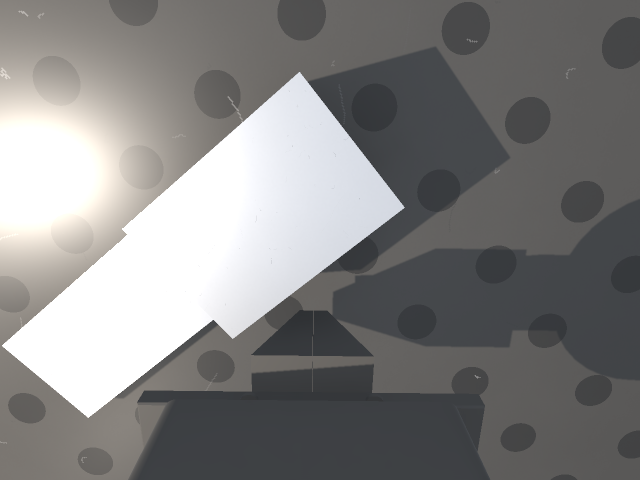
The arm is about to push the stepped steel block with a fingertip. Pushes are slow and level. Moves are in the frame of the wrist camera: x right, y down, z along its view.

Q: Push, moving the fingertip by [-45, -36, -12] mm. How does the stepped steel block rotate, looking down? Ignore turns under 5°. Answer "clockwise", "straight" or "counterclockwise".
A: clockwise
